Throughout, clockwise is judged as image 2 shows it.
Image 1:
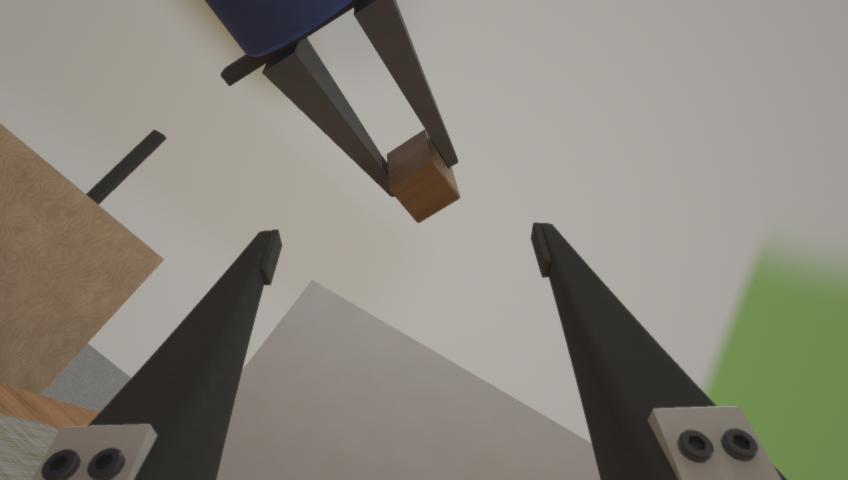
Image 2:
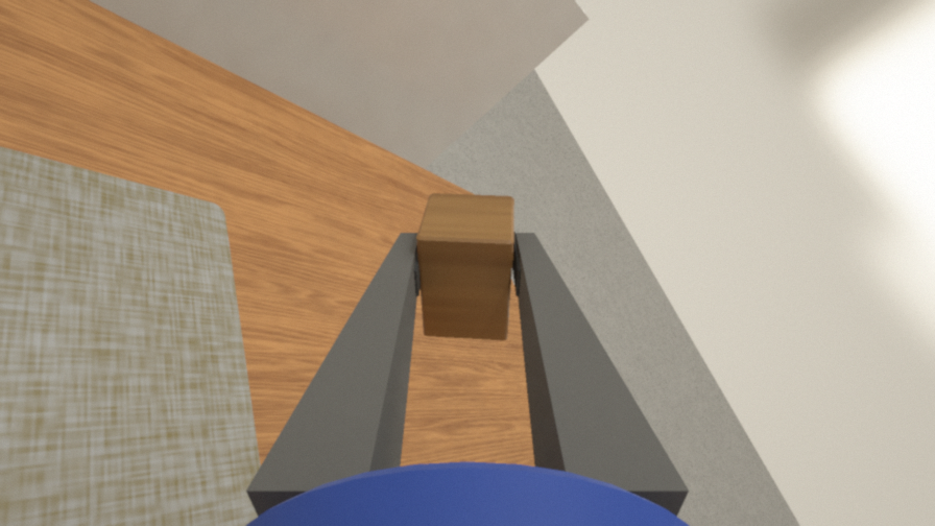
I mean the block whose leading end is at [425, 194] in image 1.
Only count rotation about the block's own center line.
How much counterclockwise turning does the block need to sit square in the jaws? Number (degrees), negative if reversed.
5

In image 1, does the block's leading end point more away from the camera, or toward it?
Toward

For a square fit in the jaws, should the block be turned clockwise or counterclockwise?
Counterclockwise
